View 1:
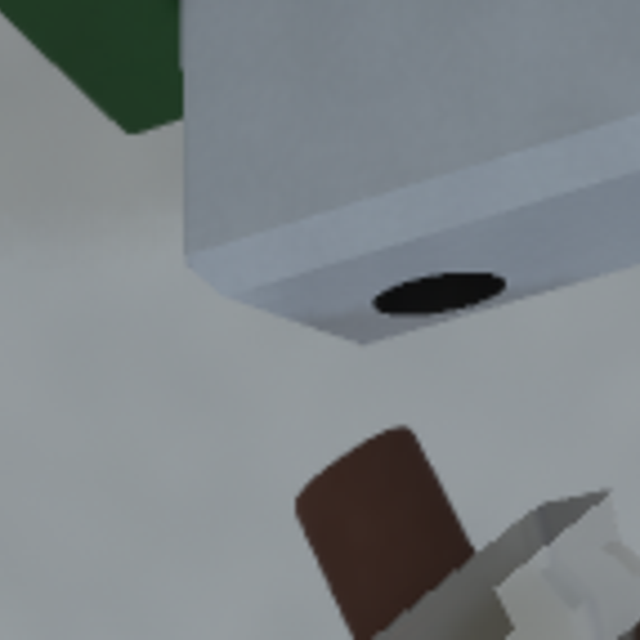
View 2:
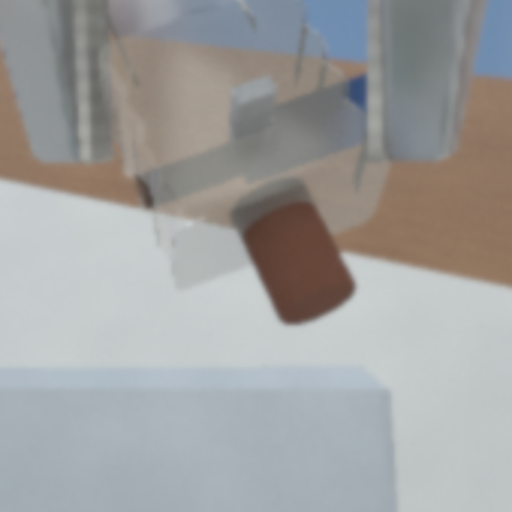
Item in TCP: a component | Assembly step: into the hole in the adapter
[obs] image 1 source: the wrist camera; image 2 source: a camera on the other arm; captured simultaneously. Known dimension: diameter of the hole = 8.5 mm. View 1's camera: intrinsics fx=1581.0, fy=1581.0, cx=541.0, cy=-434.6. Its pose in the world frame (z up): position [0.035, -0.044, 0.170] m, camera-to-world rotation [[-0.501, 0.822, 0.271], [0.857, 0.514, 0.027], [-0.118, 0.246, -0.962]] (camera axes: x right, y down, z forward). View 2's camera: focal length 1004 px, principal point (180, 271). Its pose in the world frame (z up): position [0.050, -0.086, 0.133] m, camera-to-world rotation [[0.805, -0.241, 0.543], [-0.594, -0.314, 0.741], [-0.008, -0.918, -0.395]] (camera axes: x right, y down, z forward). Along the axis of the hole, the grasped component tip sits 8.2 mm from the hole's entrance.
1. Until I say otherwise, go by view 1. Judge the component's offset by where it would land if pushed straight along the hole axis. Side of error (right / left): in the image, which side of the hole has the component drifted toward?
Left
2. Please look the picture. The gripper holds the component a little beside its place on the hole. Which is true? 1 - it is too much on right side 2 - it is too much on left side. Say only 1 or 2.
2
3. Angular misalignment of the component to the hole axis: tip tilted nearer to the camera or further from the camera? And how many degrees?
Further, 2 deg
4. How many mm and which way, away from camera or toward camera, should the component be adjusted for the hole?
3.5 mm toward the camera.
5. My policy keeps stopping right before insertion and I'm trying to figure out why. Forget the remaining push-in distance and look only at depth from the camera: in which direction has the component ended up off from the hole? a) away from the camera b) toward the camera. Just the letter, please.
a
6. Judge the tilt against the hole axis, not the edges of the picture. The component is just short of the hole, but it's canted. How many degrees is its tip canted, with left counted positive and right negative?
+23°
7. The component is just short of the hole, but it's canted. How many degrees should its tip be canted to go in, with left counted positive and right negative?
-23°
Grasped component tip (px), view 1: (352, 466)
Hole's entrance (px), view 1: (439, 294)
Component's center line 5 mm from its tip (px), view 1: (391, 546)
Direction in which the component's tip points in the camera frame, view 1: [-0.53, -0.65, 0.55]
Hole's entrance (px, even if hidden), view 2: (246, 388)
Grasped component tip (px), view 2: (319, 305)
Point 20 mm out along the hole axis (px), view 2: (242, 189)
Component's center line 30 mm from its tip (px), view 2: (202, 68)
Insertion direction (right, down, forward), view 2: [0.00, 0.96, -0.27]
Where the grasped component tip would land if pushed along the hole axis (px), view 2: (322, 389)
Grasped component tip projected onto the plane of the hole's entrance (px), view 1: (342, 324)
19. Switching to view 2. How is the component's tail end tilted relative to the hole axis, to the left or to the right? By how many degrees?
Left, 22 deg
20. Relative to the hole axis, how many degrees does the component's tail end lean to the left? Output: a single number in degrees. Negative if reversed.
22
